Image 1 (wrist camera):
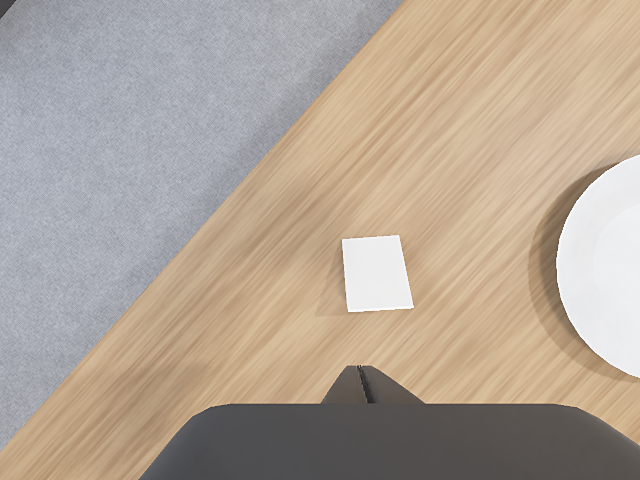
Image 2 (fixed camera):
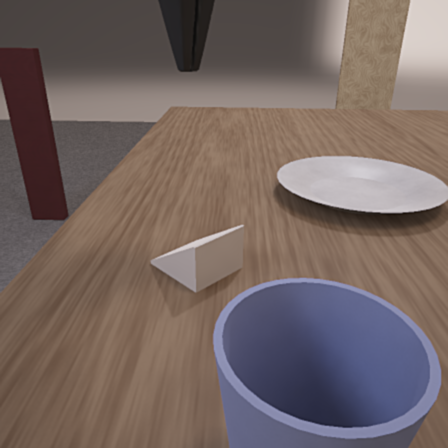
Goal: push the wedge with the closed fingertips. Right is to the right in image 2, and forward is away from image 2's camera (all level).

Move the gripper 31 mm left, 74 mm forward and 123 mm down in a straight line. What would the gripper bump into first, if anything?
Nothing
